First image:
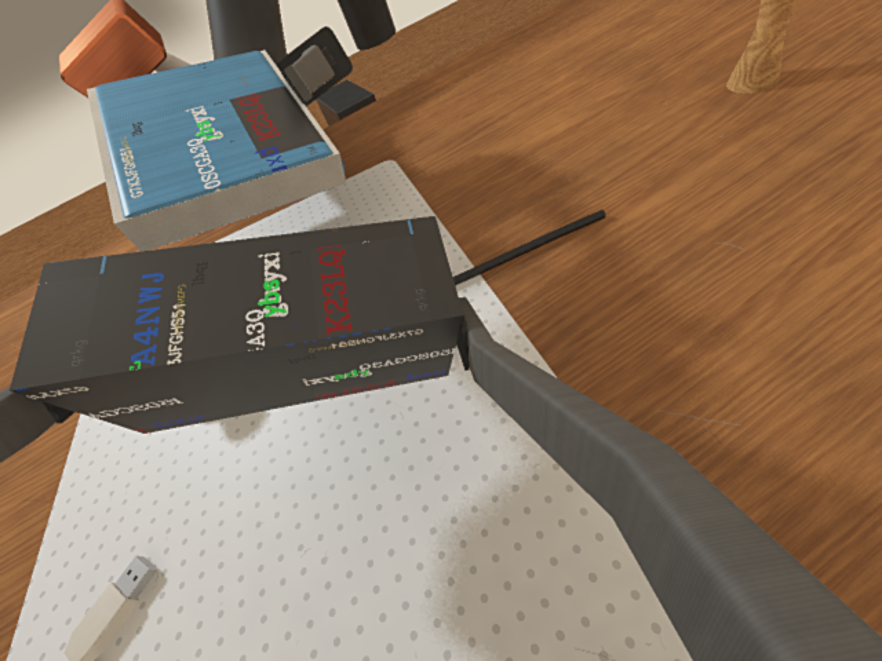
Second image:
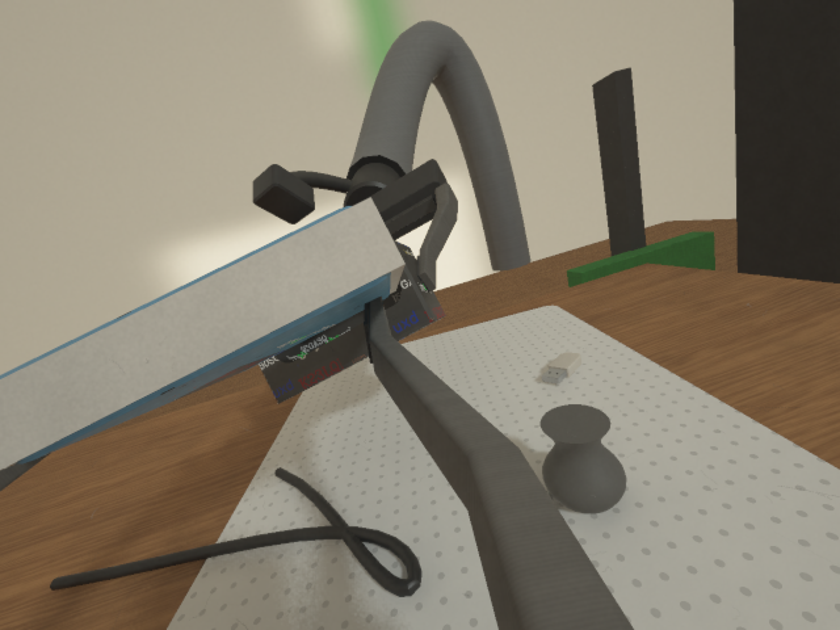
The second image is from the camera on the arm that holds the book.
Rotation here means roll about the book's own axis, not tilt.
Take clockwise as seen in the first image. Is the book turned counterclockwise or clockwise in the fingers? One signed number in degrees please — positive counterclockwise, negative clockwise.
-20.5

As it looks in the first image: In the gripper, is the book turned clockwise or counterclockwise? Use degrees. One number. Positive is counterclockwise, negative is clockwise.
-20.5

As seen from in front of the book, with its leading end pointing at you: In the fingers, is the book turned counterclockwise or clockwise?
clockwise

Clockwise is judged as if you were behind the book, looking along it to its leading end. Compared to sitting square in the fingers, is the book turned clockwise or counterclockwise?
counterclockwise
